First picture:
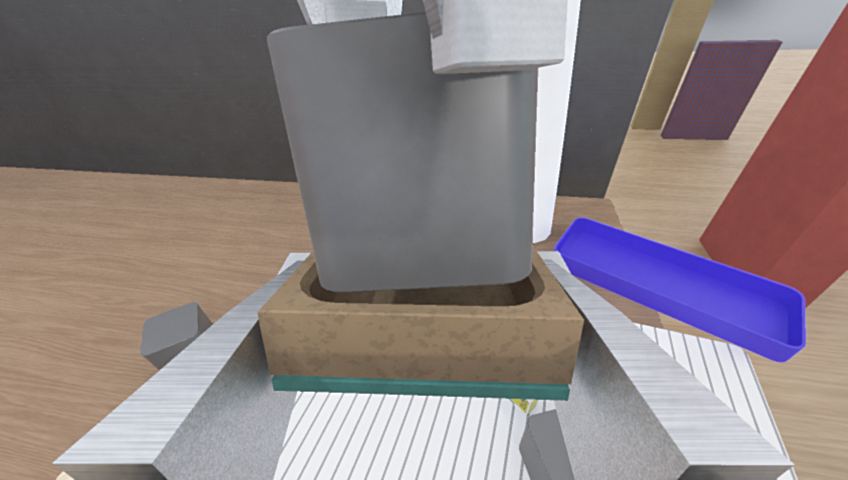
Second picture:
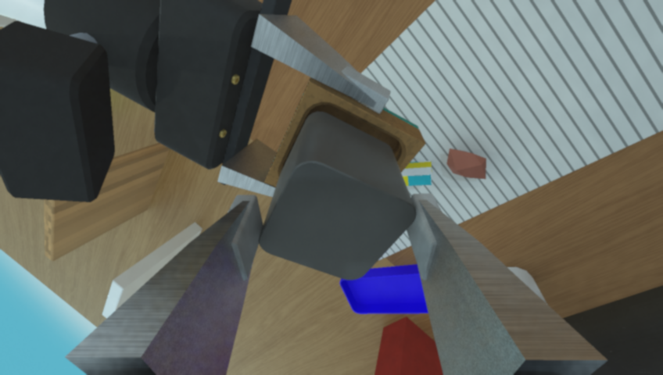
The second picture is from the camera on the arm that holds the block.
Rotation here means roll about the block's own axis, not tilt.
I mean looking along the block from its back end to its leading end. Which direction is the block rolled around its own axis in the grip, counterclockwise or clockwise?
clockwise

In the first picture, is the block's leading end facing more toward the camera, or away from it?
away
